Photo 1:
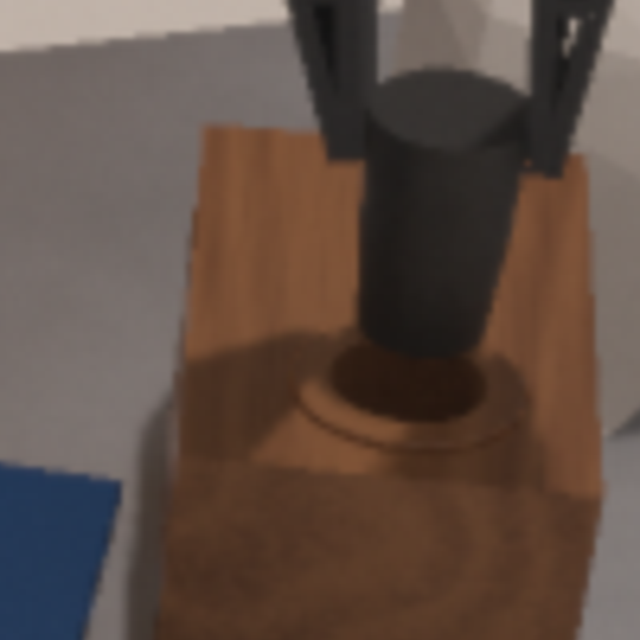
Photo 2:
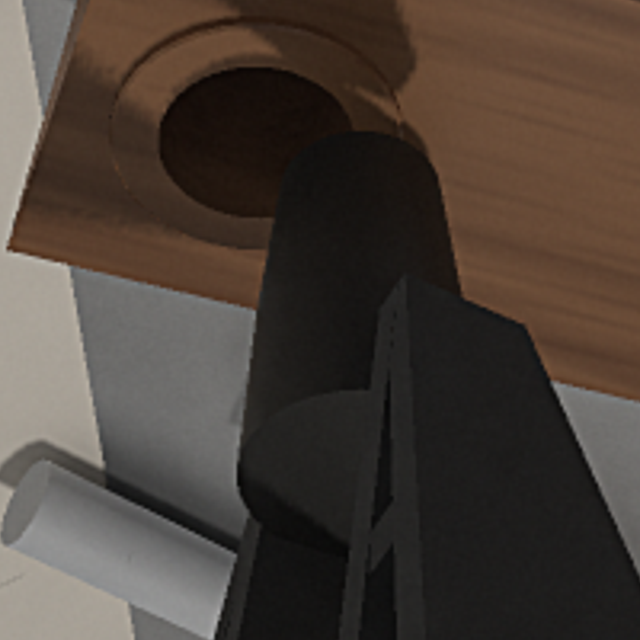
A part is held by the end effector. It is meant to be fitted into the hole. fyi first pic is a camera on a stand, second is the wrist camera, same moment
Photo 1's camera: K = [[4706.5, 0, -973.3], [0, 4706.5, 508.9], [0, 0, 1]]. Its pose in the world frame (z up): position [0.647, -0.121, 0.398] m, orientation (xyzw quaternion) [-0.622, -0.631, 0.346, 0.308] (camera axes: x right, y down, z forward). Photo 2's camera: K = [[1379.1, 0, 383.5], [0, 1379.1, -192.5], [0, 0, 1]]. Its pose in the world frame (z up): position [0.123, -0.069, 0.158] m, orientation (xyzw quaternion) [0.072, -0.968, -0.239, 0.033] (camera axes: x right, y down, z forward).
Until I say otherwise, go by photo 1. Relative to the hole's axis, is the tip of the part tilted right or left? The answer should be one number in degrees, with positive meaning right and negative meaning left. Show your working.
Tip at (421, 323)
30 mm back along its center line: (448, 132)
If it were straight, that would be at (450, 130)
The difference has a component of 1.9 px left
At about 7.95 px/mm, that's 1.9 / 7.95 = 0.2 mm
Its tail end leans asin(0.2 / 30) = 0° that way
Answer: 0

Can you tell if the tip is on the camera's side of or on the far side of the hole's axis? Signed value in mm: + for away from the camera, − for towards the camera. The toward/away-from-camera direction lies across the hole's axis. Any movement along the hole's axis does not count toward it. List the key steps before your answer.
Photo 1: tip at (421, 323), hole at (407, 380)
Photo 2: tip at (360, 193), hole at (256, 144)
Let g be the gap along the axis, d the offset away from photo 1's camera, and s the offset to the right in photo 1
s ≈ 0.6 mm
In photo 1 it looks 7.8 mm out along the axis: 0.84 g + 0.54 d = 7.8
In photo 2 it looks 11.2 mm across the axis (right is positive): 0.95 d - 0.33 s = 11.2
Solving: g = 1.6 mm, d = 12.0 mm
Answer: 12.0

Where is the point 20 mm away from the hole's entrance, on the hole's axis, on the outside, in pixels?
(427, 252)

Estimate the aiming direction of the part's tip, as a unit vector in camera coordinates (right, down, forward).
[0.05, 0.81, 0.58]

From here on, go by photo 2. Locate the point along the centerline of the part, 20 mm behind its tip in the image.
(361, 346)

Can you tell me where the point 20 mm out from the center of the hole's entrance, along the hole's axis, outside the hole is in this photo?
(245, 294)

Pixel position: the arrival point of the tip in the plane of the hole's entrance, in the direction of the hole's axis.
(360, 183)

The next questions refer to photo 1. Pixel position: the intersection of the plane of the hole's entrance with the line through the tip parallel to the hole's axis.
(419, 333)
